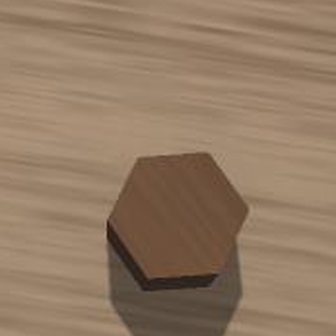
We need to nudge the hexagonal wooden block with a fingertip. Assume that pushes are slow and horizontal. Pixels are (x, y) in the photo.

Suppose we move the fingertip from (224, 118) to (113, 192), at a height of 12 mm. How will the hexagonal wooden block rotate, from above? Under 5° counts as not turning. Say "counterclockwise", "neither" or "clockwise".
counterclockwise
